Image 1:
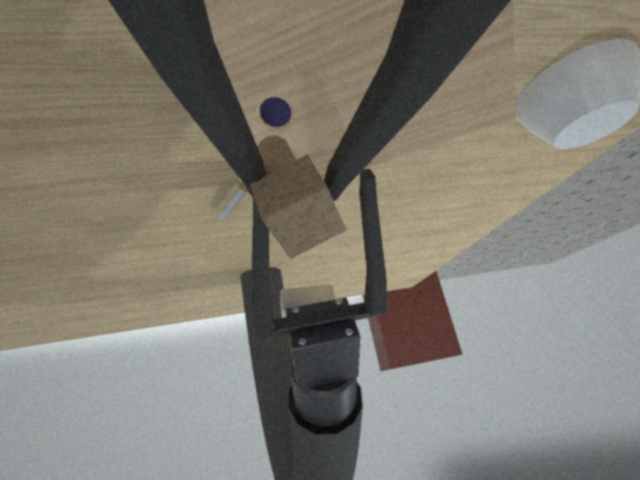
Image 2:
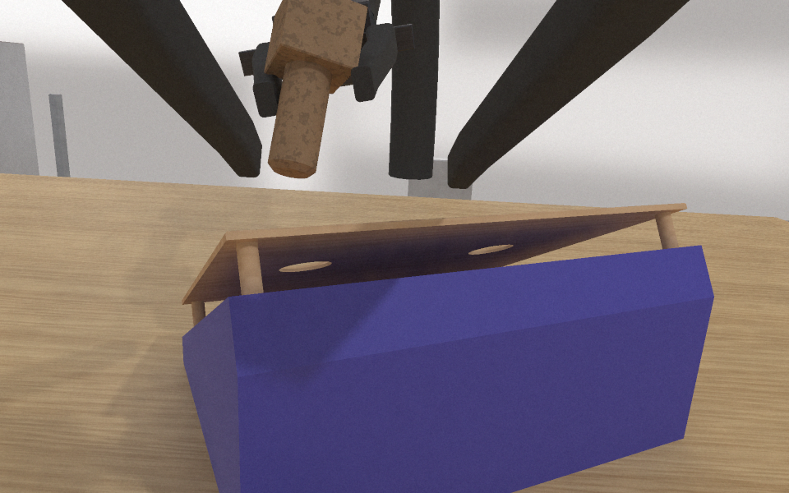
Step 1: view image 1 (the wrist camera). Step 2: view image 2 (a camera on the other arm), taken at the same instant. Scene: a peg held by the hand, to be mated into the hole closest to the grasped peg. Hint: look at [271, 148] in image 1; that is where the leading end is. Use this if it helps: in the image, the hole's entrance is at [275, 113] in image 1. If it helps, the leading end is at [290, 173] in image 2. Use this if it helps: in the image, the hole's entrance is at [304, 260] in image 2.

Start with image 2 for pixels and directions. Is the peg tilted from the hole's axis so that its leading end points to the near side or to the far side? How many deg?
far side, 3 degrees
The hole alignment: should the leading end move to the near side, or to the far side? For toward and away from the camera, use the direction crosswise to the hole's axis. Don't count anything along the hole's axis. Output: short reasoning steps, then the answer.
Image 2: leading end at [290, 173], hole at [304, 260]
Image 1: leading end at [271, 148], hole at [275, 113]
Let g be the gap along the axis, d the offset away from image 2's camera, and s the offset to the right in image 2
s ≈ -0.6 mm
In image 2 it looks 28.6 mm out along the axis: 0.99 g - 0.16 d = 28.6
In image 1 it looks 15.9 mm out along the axis: 0.42 g - 0.87 d - 0.26 s = 15.9
Solving: g = 28.2 mm, d = -4.5 mm
Answer: far side
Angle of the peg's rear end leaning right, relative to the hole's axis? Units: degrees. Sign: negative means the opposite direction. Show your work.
Leading end at [290, 173]
50 mm back along its center line: [316, 31]
If it were straight, that would be at [271, 31]
The difference has a component of 43.8 px right
At about 2.99 px/mm, that's 43.8 / 2.99 = 14.6 mm
Its rear end leans asin(14.6 / 50) = 17° that way, so its leading end points left
Answer: 17
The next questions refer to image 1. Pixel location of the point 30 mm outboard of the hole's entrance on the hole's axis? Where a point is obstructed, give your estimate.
[271, 141]
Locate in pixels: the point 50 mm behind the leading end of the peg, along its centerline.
[301, 212]
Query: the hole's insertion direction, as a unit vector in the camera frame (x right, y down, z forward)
[-0.02, -0.68, 0.73]
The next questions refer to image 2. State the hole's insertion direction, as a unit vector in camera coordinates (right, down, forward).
[0.16, 0.97, -0.16]
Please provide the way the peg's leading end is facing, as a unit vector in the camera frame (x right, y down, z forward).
[-0.14, 0.98, -0.15]
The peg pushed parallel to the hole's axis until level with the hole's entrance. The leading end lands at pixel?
[302, 258]
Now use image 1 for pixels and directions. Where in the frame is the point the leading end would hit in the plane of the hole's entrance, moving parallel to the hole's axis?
[275, 122]
